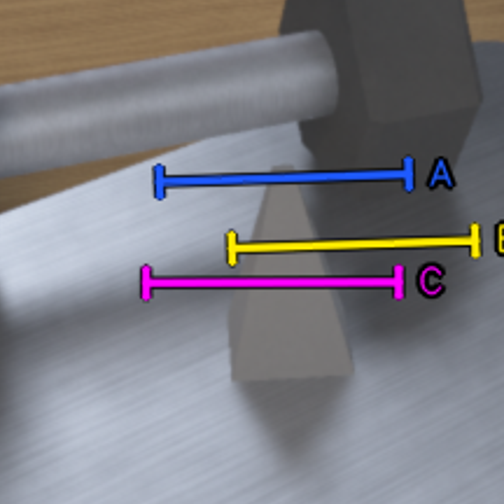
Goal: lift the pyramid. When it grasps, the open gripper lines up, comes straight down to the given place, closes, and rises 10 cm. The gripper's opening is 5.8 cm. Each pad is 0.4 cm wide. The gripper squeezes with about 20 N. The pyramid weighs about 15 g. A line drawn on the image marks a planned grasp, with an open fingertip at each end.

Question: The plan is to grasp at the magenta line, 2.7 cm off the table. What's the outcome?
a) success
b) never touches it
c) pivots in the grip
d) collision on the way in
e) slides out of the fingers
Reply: b
